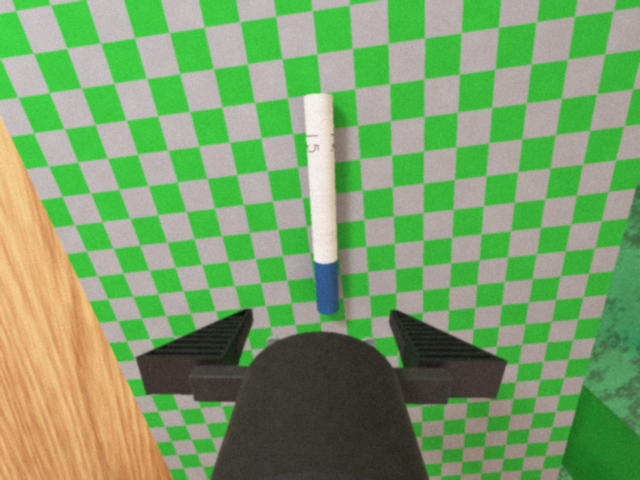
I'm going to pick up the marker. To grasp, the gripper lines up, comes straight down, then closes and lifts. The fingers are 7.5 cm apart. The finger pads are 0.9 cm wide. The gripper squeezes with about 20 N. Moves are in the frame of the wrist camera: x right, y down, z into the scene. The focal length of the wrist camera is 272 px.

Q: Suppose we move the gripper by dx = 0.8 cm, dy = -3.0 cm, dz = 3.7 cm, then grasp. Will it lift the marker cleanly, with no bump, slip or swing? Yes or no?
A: Yes

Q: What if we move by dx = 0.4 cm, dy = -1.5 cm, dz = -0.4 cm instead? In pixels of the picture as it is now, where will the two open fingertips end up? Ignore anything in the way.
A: [258, 288] and [399, 289]

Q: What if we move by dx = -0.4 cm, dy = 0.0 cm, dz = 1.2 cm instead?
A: [250, 309] and [376, 310]
